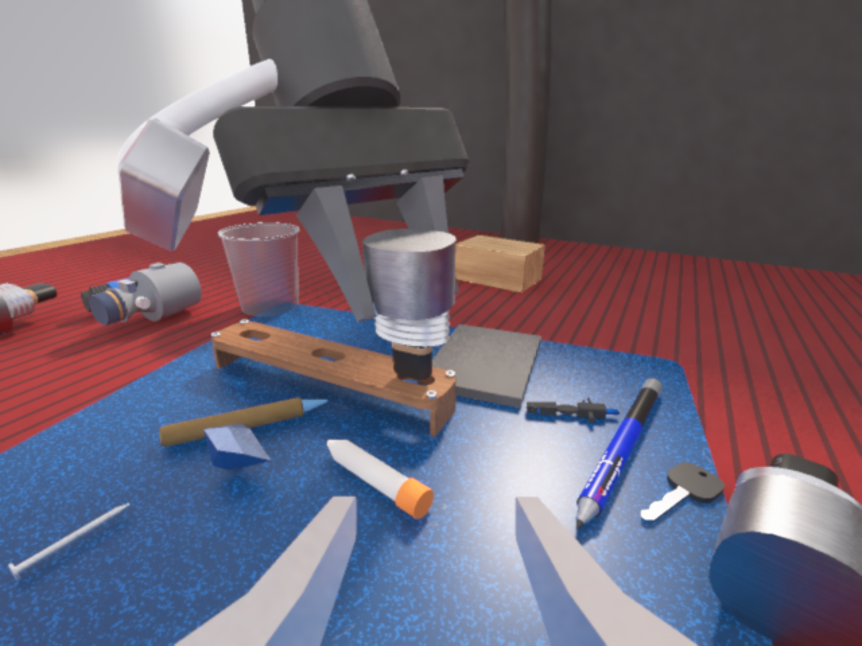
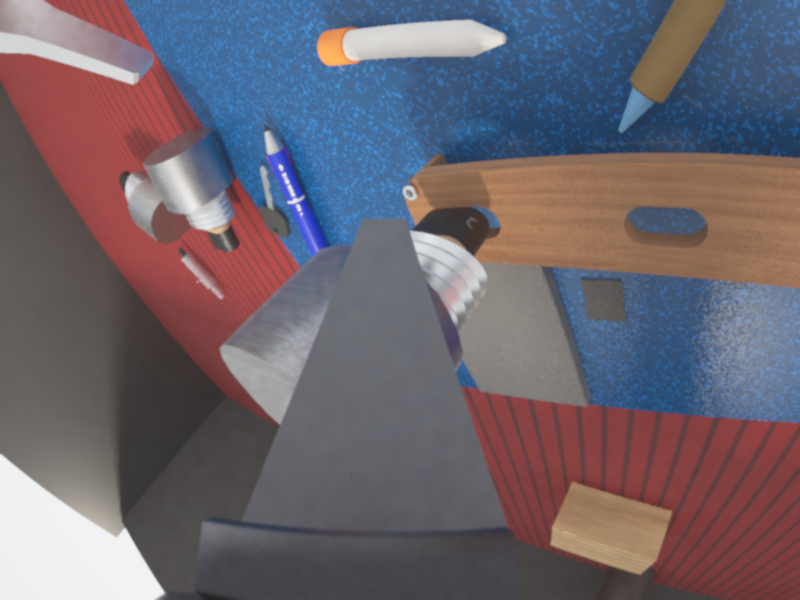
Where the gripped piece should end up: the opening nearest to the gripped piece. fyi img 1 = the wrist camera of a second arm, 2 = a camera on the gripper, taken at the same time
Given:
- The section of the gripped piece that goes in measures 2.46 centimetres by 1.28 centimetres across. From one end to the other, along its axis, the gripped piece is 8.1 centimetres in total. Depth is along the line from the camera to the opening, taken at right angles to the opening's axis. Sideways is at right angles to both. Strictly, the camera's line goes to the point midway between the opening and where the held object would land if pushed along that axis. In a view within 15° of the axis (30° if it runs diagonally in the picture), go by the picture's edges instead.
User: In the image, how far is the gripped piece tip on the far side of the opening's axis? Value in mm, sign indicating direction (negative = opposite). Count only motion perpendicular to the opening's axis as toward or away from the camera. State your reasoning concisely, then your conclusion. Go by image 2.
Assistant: Image 2: tip at [458, 223], opening at [467, 223]
Image 1: tip at [412, 372], opening at [415, 377]
Let g be the gap along the axis, d the offset away from image 2's camera, and s the offset to the right in image 2
s ≈ -2.3 mm
In image 2 it looks 1.9 mm out along the axis: 0.7 g + 0.71 d + 0.01 s = 1.9
In image 1 it looks -1.8 mm across the axis (right is positive): 0.97 d - 0.23 s = -1.8
Solving: g = 5.2 mm, d = -2.4 mm
Answer: -2.4
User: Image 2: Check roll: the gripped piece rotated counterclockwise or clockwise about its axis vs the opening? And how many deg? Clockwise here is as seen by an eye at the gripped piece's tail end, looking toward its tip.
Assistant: counterclockwise, 1°
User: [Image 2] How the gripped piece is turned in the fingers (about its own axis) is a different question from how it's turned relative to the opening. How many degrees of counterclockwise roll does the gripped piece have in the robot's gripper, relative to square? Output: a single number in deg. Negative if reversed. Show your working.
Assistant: Across its tip, its midline runs from [452, 207] to [463, 238]
Square in the fingers, that would run from [460, 209] to [456, 237]
So it's rolled about 27° counterclockwise
Answer: 27
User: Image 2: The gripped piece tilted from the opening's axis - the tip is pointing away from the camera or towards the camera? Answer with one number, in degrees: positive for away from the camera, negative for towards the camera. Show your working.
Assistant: Tip at [458, 223]
20 mm back along its center line: [428, 259]
If it were straight, that would be at [428, 260]
The difference has a component of 0.8 px towards the camera
At about 2.06 px/mm, that's 0.8 / 2.06 = 0.4 mm
Its tail end leans asin(0.4 / 20) = 1° that way, so its tip points away from the camera
Answer: 1
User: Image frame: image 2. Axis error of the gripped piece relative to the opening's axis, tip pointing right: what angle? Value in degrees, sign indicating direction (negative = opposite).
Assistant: 1
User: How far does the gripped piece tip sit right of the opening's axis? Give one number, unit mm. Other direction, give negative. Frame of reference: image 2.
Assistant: -2.3
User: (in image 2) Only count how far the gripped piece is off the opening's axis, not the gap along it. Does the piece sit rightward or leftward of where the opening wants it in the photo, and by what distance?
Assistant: Leftward, 2.3 mm
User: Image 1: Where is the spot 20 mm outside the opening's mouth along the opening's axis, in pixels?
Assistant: [415, 348]
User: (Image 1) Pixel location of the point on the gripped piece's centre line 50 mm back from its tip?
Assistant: [410, 294]
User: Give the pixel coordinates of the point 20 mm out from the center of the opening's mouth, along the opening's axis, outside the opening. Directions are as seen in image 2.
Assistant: [440, 258]
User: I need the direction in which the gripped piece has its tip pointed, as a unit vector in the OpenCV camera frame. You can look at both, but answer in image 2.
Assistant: [0.54, -0.65, 0.54]
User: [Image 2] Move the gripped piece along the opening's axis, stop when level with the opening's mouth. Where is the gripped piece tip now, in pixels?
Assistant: [464, 214]
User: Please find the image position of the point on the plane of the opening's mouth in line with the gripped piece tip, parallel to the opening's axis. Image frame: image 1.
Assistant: [412, 379]
